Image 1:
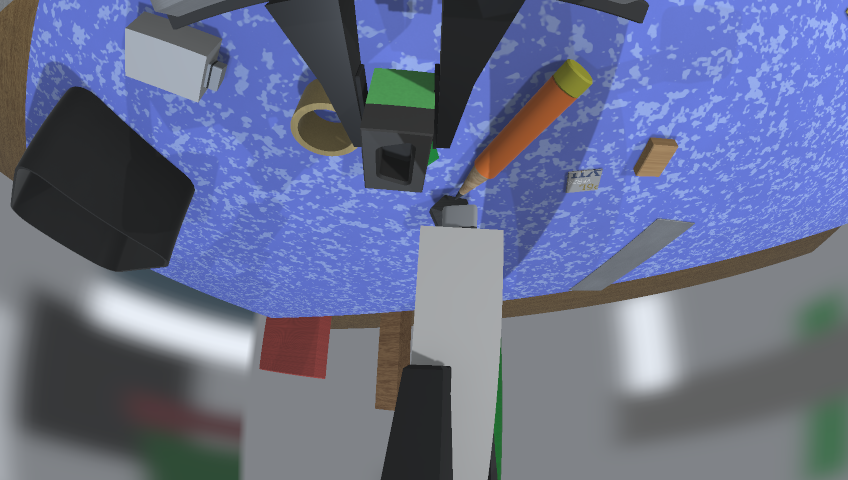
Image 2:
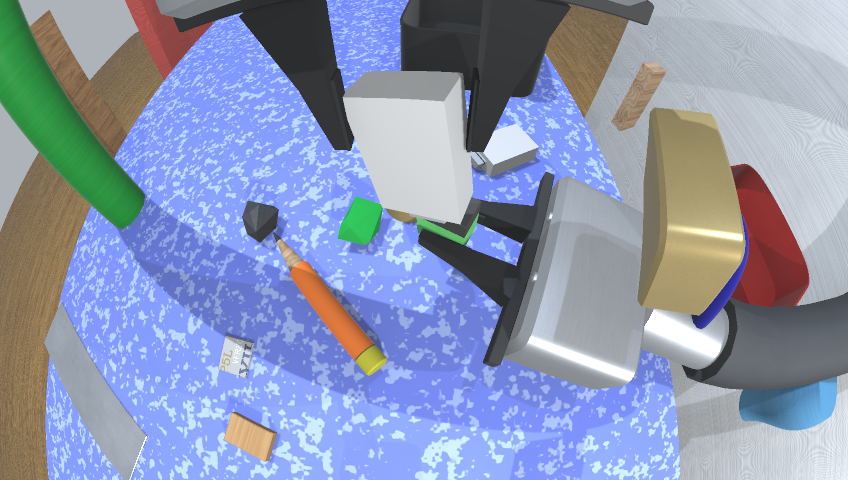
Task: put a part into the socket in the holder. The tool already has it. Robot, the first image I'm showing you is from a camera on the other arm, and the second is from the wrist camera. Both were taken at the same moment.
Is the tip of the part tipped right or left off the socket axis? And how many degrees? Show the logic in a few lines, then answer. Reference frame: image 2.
Tip at [430, 212]
50 mm back along its center line: [404, 103]
If it were straight, that would be at [431, 110]
The difference has a component of 27.9 px left
At about 3.57 px/mm, that's 27.9 / 3.57 = 7.8 mm
Its tail end leans asin(7.8 / 50) = 9° that way, so its tip points right
Answer: right, 9 degrees
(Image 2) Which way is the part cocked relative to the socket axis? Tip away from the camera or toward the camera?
toward
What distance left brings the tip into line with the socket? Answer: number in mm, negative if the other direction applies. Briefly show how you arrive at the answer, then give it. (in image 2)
Tip at [430, 212], socket at [449, 202]
Gap along the axis ≈ 12.5 mm
Pushed straight in, it lands at [430, 229]
Its miss has a component of 17.5 px left
Scale that way ≈ 2.27 px/mm
Offset = 17.5 / 2.27 = 7.7 mm
Answer: -7.7
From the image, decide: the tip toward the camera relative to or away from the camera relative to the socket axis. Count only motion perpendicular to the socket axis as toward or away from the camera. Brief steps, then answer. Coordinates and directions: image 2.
Image 2: tip at [430, 212], socket at [449, 202]
Image 1: tip at [458, 214], socket at [394, 165]
Let g be the gap along the axis, d the offset away from image 2's camera, and s the offset to the right in image 2
s ≈ -7.7 mm
In image 2 it looks -4.6 mm out along the axis: 0.59 g + 0.8 d + 0.04 s = -4.6
In image 1 it looks 16.5 mm across the axis (right is positive): -0.89 d - 0.46 s = 16.5
Solving: g = 12.5 mm, d = -14.6 mm
Answer: toward
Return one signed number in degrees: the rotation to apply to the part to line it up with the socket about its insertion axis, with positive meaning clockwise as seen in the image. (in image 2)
8
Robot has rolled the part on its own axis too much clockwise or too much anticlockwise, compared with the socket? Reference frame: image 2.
anticlockwise
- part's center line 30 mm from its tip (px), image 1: [452, 341]
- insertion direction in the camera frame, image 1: [0.04, -0.91, 0.41]
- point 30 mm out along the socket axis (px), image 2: [453, 156]
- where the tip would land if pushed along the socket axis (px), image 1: [457, 172]
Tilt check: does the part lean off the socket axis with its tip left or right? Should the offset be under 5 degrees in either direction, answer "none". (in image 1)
none
